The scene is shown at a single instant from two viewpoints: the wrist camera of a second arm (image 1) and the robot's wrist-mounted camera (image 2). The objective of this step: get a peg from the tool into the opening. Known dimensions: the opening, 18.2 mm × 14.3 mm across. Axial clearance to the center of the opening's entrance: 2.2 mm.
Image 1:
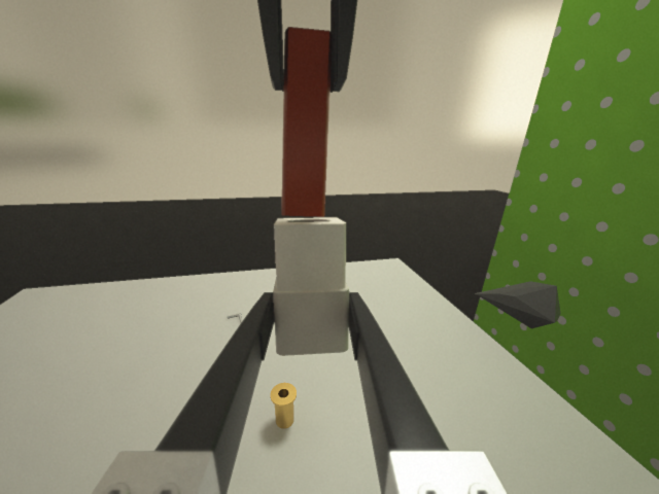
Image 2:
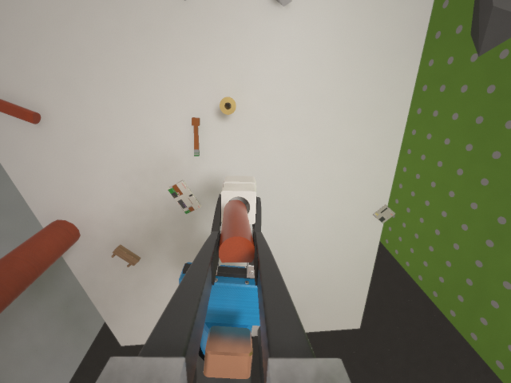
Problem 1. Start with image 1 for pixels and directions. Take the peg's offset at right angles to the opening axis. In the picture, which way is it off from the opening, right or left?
left
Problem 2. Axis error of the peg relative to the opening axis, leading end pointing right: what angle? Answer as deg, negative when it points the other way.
-3
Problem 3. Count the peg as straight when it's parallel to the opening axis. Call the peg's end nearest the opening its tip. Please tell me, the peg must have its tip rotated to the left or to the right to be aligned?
To the right.
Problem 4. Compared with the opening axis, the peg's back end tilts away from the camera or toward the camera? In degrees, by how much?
2 deg away
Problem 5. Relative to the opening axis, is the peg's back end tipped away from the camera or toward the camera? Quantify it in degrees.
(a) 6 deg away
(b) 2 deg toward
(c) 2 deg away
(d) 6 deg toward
c
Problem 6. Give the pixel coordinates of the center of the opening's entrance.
(308,220)
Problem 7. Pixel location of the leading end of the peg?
(303,215)
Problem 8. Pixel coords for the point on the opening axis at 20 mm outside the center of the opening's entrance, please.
(308,171)
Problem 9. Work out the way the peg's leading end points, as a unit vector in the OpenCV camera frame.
[-0.04, 0.98, 0.17]
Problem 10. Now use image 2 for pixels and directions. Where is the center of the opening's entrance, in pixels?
(238,207)
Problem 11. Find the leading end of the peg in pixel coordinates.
(235,210)
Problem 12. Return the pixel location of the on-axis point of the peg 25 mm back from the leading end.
(235,222)
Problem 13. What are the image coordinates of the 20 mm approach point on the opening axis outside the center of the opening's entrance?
(237,217)
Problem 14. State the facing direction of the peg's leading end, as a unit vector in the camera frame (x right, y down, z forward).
[-0.06, -0.25, 0.97]
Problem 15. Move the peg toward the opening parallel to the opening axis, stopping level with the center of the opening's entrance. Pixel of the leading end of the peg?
(235,209)
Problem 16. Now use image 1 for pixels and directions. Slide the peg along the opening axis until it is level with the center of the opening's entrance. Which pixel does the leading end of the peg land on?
(303,221)
